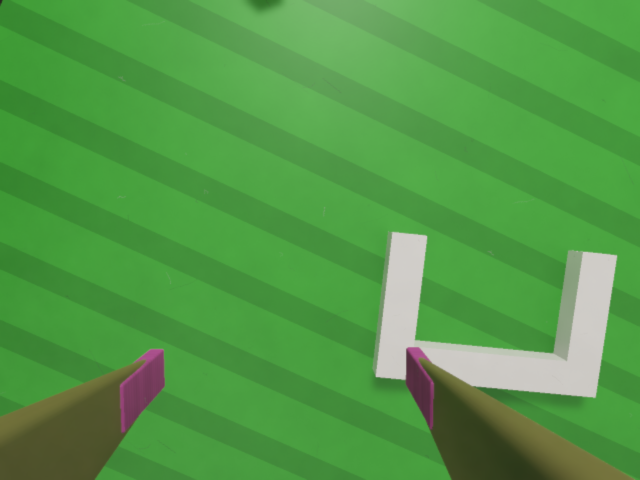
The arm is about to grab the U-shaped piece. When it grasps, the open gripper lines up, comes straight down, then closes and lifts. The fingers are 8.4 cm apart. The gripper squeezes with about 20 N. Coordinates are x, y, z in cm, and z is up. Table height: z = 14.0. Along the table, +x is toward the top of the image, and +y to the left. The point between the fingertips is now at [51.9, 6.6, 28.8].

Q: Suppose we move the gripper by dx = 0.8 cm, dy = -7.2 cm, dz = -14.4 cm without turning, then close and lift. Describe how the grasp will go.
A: It's held firmly, and lifts cleanly.
